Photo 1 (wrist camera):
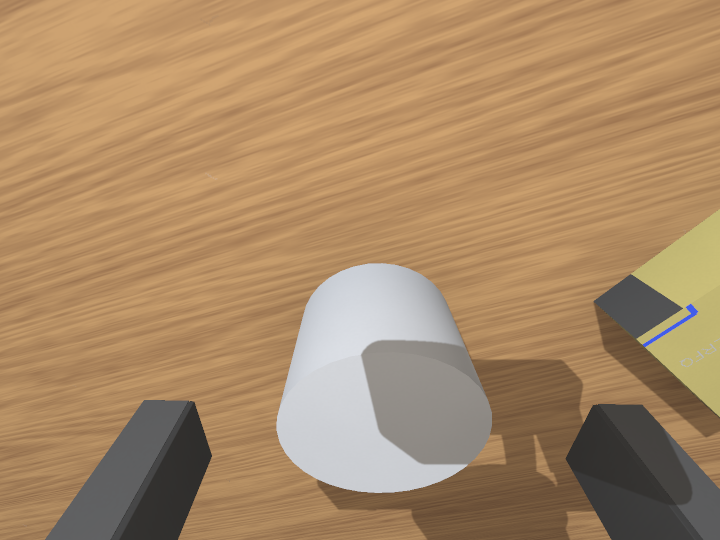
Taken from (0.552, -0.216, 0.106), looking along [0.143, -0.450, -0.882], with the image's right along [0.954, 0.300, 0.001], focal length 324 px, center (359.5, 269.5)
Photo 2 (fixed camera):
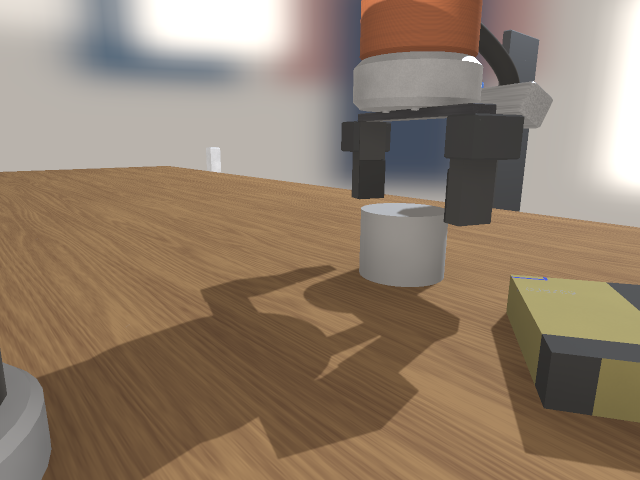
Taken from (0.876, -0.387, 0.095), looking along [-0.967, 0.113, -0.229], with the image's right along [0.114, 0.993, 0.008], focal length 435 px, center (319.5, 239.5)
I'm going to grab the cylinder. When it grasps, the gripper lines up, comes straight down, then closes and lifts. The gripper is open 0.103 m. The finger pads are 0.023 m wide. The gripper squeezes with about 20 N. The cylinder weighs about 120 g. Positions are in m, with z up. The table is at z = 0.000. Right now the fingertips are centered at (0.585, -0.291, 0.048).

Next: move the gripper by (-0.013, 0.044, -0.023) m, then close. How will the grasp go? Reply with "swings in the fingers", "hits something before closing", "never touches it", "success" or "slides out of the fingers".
never touches it

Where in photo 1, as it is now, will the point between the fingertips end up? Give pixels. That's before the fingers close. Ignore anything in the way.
(396, 243)

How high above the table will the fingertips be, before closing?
0.025 m
